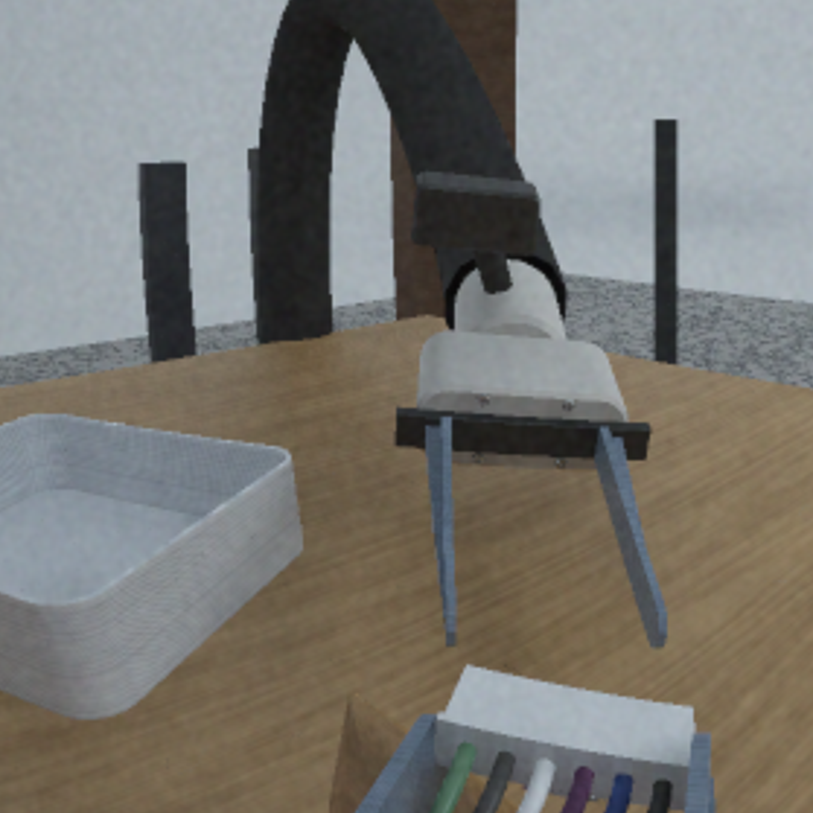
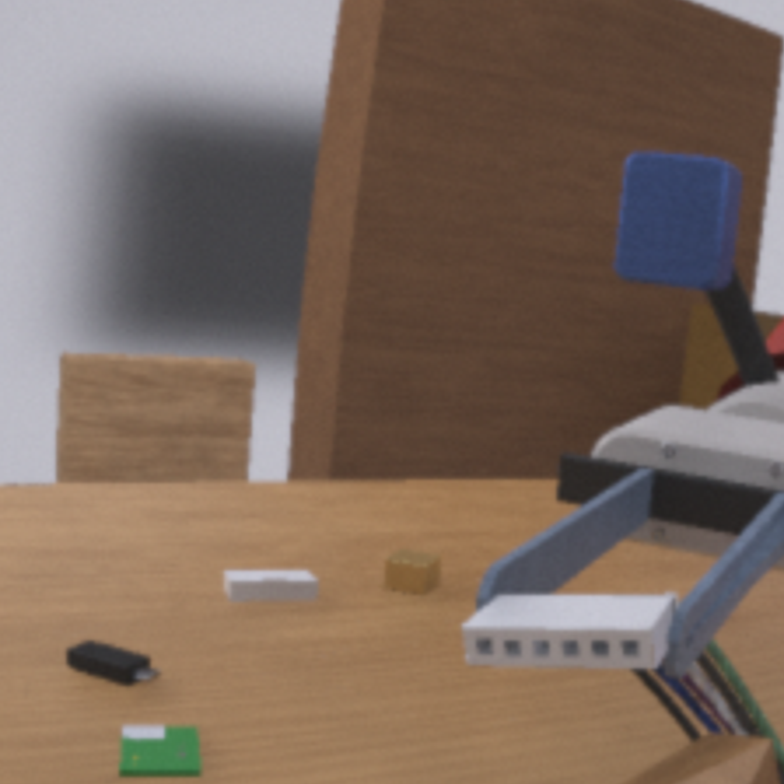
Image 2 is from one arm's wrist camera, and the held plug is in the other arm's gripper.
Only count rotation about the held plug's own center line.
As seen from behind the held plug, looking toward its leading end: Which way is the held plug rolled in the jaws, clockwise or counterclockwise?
clockwise

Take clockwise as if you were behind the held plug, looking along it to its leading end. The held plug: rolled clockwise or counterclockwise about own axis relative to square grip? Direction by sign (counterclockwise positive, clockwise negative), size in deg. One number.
-11

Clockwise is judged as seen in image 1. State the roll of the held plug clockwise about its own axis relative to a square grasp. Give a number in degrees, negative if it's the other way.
11

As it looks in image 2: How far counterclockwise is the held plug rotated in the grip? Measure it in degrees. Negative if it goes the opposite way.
11
